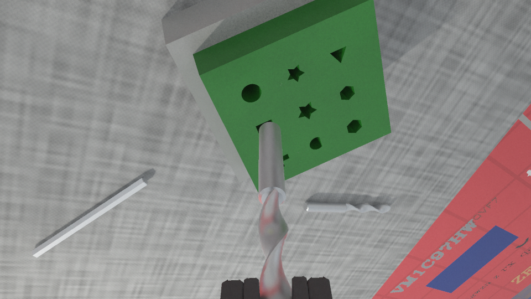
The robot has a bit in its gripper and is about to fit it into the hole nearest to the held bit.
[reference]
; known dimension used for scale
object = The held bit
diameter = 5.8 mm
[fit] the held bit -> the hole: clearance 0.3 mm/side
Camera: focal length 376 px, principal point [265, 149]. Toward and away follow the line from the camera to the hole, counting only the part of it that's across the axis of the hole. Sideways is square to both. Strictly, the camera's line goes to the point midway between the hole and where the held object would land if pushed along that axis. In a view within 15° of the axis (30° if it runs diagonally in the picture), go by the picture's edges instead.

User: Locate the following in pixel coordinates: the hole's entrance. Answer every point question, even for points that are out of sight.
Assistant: [251, 93]

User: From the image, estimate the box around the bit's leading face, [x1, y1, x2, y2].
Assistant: [261, 122, 278, 137]

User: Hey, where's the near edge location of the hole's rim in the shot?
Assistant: [247, 85]

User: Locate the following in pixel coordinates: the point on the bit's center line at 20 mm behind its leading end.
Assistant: [271, 178]

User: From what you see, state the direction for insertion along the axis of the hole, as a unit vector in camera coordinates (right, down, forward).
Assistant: [-0.27, -0.57, 0.78]

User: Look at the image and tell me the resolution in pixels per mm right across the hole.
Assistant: 3.2

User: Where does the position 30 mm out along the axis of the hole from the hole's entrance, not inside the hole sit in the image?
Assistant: [280, 147]

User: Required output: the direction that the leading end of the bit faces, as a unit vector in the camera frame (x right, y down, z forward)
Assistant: [-0.01, -0.58, 0.81]

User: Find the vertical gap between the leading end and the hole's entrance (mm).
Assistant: 22.1 mm

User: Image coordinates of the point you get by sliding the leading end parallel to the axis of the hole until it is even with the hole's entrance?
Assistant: [250, 92]

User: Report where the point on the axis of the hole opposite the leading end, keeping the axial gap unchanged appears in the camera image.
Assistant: [271, 131]

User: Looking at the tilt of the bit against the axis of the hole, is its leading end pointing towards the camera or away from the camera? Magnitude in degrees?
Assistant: away, 7 degrees

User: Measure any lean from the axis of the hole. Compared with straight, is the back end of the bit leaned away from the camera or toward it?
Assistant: Toward the camera
